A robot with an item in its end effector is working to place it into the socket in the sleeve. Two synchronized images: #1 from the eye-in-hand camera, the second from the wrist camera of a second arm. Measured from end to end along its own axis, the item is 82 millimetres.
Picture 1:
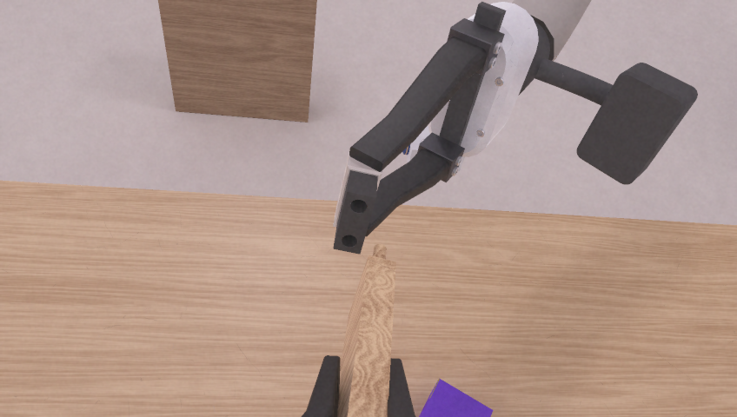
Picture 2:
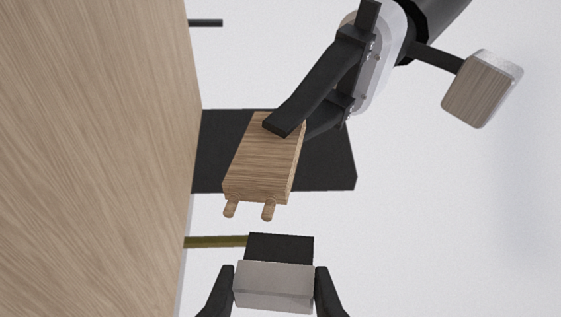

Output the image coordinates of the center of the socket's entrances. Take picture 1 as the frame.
[353, 224]

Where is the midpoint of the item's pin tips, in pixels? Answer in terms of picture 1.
[374, 264]

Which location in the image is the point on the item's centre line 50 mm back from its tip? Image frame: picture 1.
[363, 361]

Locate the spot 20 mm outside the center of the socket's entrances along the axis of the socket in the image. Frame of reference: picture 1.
[350, 258]

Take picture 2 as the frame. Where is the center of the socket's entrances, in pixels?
[282, 241]

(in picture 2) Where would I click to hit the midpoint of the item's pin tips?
[246, 216]

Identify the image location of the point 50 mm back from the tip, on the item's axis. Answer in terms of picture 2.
[269, 150]

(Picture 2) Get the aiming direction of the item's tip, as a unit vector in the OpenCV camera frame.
[-0.19, 0.61, -0.77]

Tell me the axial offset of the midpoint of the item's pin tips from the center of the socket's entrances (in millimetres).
3.1 mm

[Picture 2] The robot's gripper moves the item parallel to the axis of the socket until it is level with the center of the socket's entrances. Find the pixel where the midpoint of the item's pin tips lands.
[245, 222]

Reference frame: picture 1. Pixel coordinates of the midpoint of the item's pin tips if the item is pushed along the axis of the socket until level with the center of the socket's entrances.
[374, 259]

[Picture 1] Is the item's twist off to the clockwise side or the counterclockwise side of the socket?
clockwise

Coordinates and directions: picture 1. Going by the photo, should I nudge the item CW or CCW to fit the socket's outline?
Nudge it 1.8° CCW.

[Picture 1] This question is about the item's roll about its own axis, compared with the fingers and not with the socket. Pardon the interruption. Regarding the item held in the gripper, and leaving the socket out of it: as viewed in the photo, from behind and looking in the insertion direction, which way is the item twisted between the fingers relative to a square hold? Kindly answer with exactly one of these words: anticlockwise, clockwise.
clockwise

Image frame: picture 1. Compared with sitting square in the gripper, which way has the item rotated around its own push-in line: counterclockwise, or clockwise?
It has rotated clockwise, by 12.8 degrees.

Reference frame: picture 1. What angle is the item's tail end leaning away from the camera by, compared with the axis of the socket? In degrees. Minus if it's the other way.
-3.4

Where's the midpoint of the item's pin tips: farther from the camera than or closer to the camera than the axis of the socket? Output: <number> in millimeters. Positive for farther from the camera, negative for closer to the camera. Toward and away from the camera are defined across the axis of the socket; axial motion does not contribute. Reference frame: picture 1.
17.6

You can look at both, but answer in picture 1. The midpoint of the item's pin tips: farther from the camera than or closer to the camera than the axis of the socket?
farther

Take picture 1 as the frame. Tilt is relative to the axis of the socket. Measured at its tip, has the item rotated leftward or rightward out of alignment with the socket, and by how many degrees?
Rightward, 2.2°

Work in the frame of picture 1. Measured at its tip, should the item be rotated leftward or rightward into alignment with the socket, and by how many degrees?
Leftward, 2.2°

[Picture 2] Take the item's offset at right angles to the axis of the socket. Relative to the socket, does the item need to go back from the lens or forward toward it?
Back from the lens, 8.6 mm.

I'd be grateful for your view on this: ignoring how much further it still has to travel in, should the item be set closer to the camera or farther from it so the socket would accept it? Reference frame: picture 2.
farther

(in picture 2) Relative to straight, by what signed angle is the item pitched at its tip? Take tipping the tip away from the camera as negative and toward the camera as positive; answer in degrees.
+2.1°

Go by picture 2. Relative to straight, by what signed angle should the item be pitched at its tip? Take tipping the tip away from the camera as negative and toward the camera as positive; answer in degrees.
-2.1°

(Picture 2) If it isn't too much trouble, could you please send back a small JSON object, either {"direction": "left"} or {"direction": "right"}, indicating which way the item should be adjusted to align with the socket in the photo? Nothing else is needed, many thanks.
{"direction": "right"}

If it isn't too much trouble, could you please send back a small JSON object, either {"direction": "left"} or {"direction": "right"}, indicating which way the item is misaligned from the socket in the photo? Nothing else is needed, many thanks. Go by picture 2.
{"direction": "left"}
